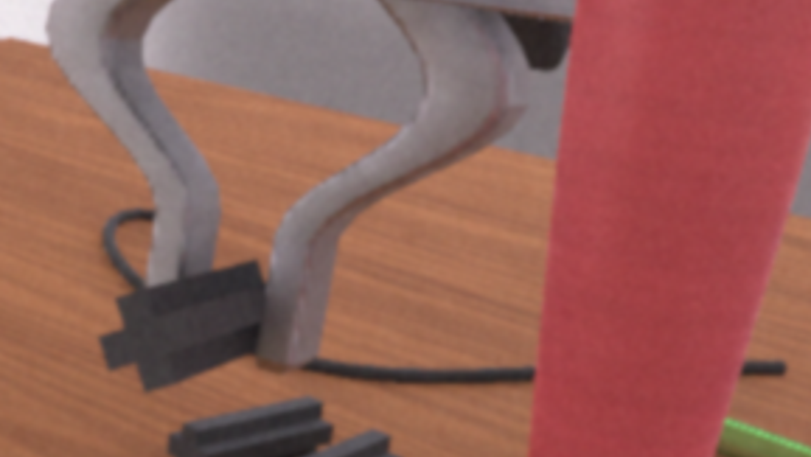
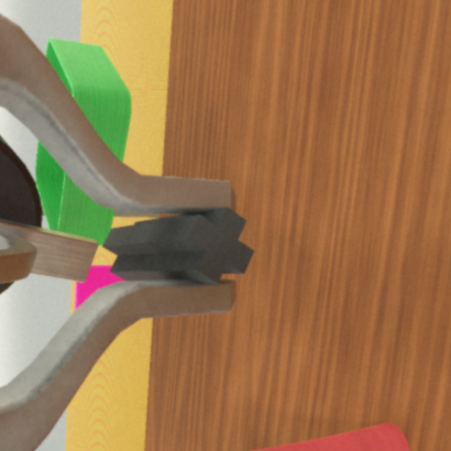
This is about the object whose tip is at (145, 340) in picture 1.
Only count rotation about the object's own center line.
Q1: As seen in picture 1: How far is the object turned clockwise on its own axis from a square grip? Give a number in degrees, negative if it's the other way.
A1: -29
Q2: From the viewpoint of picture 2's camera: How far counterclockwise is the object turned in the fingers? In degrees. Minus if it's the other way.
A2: -29
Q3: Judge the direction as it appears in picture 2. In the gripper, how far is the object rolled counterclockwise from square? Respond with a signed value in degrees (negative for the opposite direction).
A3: -29
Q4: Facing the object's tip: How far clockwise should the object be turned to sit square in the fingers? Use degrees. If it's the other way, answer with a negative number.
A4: 29
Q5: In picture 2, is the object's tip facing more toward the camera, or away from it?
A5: Away
